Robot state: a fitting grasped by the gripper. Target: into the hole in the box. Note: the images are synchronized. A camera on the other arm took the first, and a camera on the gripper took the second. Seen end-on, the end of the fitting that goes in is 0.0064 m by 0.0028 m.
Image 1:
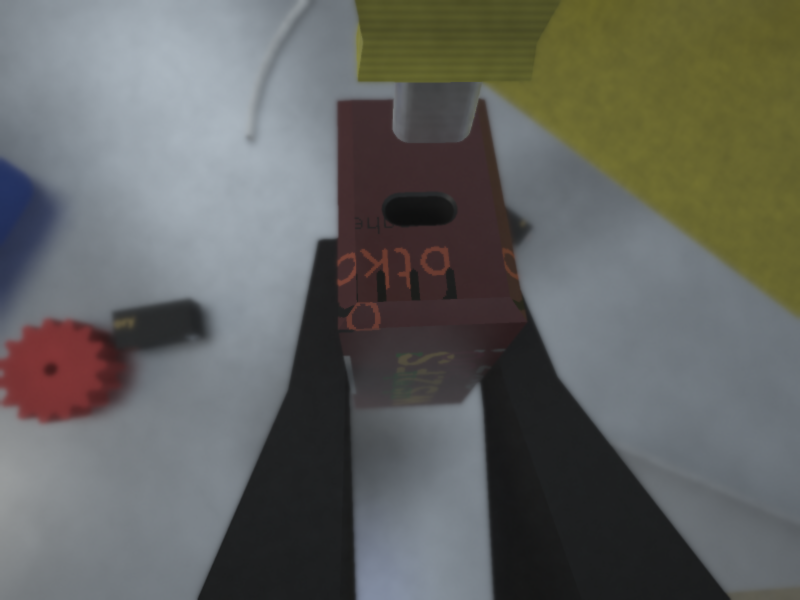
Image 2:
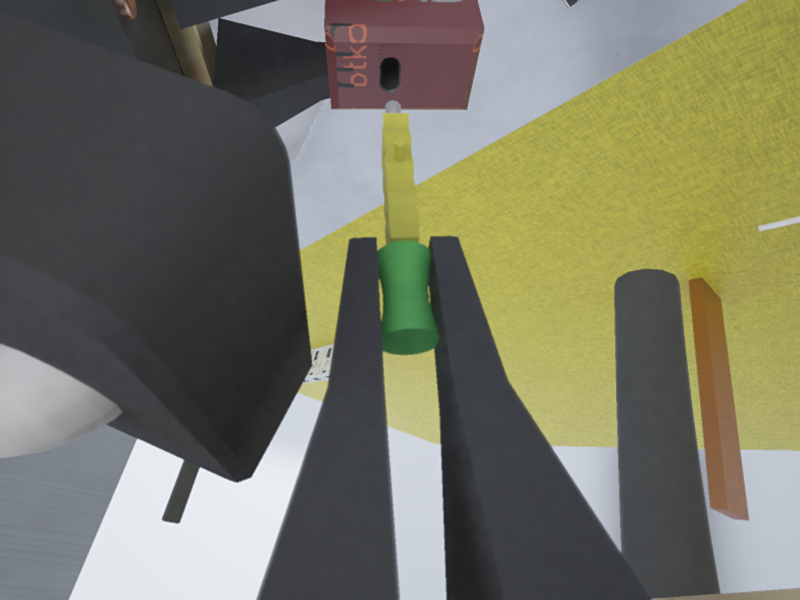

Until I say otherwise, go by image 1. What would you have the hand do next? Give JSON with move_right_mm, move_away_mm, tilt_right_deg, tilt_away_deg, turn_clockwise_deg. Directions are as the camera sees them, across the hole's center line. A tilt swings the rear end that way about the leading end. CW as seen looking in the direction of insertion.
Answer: {"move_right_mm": 0.0, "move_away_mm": 0.1, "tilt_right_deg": 0, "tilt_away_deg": 0, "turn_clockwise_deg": 0}

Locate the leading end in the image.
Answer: (431, 130)

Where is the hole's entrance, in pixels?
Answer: (419, 208)

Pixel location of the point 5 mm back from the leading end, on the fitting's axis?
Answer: (438, 79)

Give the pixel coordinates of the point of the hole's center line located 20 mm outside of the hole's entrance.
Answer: (445, 30)

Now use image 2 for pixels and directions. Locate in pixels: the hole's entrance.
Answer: (390, 75)

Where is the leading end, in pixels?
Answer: (392, 114)

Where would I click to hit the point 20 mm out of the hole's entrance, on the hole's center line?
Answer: (395, 148)

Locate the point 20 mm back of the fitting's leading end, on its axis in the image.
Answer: (398, 197)

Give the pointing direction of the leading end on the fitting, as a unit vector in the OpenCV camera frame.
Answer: [-0.05, -0.87, 0.49]

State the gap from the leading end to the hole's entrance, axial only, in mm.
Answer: 11.2

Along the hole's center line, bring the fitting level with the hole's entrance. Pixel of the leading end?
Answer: (389, 75)

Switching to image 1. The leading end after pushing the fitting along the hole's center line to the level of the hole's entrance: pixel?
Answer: (419, 209)

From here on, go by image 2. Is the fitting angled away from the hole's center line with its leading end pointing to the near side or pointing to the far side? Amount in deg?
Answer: 0°

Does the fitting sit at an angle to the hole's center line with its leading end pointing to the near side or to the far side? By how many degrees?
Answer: 0°
